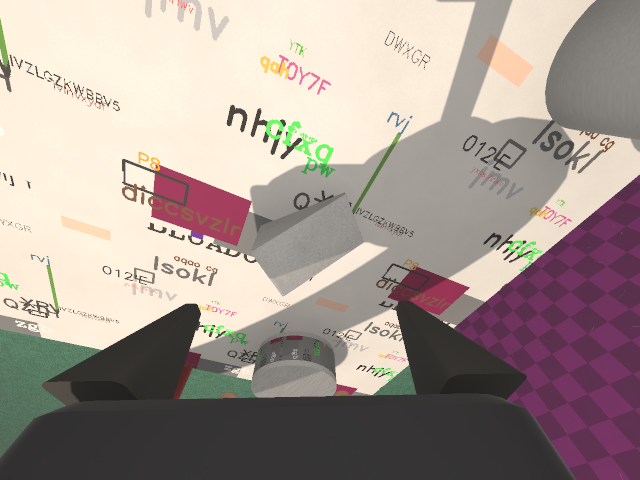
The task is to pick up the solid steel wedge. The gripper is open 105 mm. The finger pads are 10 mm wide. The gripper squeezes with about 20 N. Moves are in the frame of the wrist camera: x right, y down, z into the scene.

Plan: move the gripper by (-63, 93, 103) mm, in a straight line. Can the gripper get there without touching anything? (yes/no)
no

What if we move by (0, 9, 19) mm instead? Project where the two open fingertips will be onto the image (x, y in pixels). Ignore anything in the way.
(215, 314) and (387, 311)
